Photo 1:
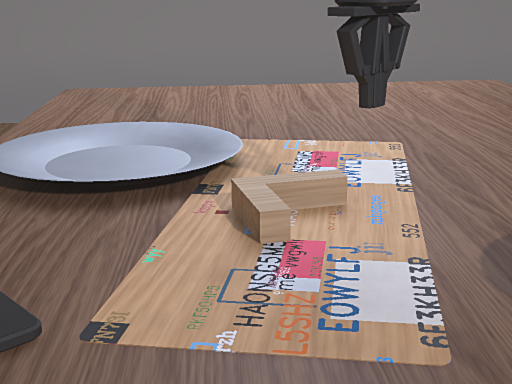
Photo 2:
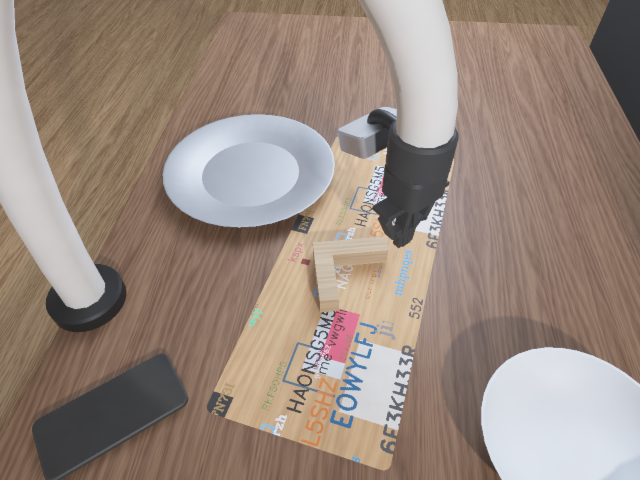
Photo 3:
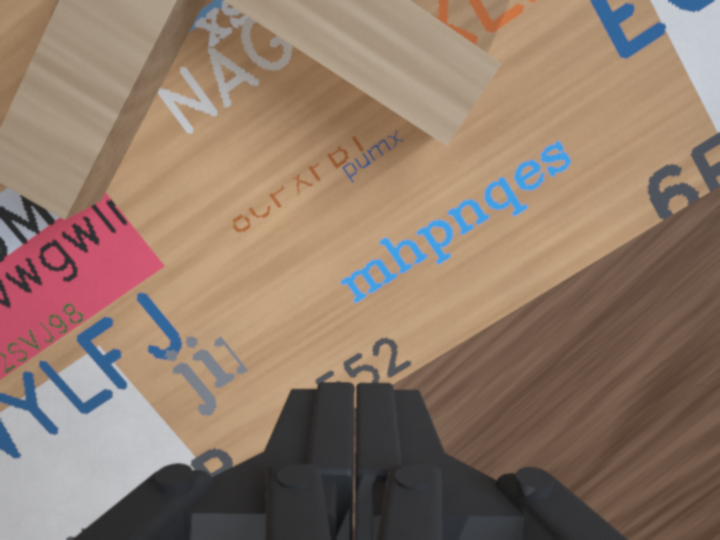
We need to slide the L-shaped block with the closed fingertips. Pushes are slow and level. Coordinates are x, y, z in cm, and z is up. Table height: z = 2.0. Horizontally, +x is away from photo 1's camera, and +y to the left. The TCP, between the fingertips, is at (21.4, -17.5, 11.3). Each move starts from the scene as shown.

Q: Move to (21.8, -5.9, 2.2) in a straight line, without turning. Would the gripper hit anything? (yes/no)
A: yes

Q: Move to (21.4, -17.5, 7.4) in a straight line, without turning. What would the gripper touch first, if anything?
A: Nothing

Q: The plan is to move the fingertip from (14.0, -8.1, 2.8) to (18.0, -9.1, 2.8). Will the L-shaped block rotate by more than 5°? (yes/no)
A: no
